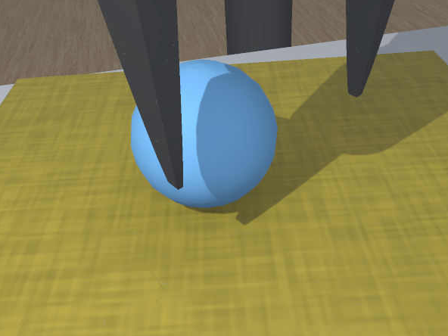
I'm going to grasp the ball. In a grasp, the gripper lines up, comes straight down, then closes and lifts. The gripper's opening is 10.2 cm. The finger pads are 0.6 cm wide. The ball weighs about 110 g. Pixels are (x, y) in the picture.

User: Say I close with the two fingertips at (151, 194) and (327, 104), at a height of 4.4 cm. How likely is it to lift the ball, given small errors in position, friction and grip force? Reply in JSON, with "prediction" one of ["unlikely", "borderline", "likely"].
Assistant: {"prediction": "unlikely"}
